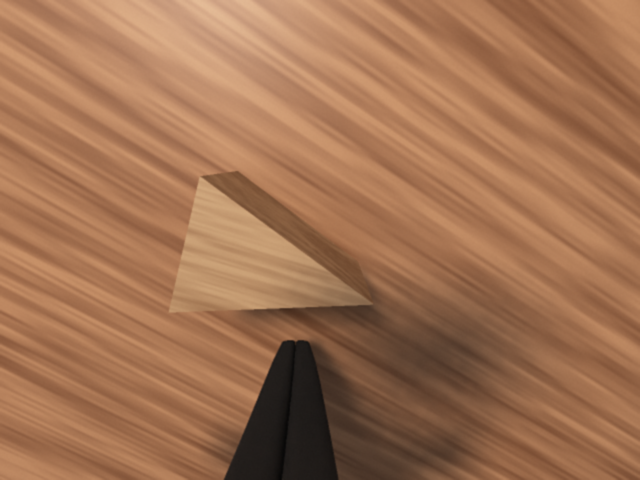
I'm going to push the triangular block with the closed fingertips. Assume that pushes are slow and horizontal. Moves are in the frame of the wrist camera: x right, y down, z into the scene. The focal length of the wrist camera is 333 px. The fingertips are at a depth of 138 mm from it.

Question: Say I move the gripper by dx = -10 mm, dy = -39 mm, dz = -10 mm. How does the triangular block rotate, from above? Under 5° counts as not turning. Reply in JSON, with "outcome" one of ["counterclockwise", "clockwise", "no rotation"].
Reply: {"outcome": "no rotation"}

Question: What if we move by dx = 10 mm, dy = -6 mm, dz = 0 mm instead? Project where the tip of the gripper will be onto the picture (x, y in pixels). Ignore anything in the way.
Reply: (320, 330)

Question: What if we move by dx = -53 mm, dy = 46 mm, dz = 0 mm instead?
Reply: (168, 456)

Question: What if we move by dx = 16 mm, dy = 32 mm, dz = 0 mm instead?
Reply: (334, 422)

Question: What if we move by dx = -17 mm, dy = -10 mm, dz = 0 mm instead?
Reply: (255, 321)
